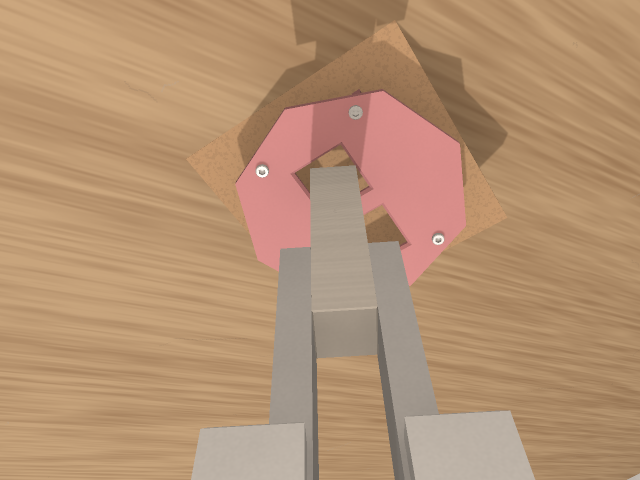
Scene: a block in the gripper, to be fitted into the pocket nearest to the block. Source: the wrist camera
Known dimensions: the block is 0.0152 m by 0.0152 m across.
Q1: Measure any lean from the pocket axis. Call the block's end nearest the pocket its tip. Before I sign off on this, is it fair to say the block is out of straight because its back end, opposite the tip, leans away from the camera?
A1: Yes

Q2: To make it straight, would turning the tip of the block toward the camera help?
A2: No

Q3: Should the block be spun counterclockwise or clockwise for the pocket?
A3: Counterclockwise

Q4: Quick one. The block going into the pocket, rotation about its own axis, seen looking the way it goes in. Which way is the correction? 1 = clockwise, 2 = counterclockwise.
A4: 2

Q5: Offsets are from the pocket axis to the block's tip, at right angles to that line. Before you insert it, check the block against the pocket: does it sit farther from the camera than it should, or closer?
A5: Farther
